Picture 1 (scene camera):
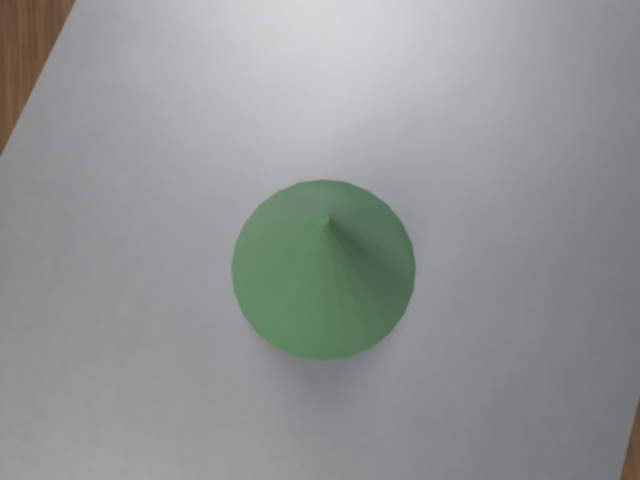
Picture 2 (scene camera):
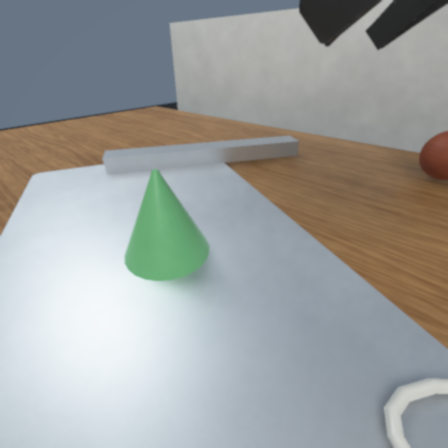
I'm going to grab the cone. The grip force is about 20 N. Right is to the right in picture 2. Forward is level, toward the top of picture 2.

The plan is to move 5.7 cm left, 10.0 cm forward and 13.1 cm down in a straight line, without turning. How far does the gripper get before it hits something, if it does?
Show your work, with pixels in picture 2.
Path of the gripper's tip: [352, 36] to [206, 218]
Height above the table: 13.2 cm to 0.2 cm
After 13.7 cm, a finger hits the cone at [182, 221].
Answer: About 13.7 cm
